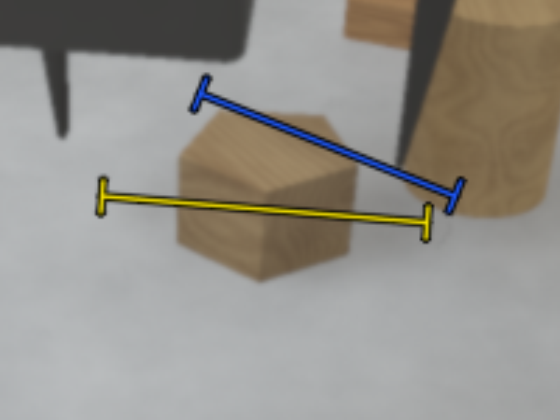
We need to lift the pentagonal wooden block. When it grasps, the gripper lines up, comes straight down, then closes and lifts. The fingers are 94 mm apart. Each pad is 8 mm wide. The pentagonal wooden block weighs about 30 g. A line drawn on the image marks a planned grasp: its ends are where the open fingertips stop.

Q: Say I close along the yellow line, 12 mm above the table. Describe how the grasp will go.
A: It's held firmly, and lifts cleanly.
